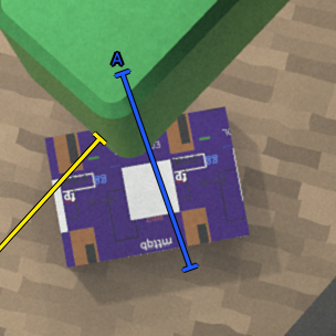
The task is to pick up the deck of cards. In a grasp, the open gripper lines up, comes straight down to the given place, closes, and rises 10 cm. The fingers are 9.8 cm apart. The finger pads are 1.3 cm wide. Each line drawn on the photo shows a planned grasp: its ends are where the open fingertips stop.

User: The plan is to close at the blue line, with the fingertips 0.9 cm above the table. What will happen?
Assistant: It's held firmly, and lifts cleanly.
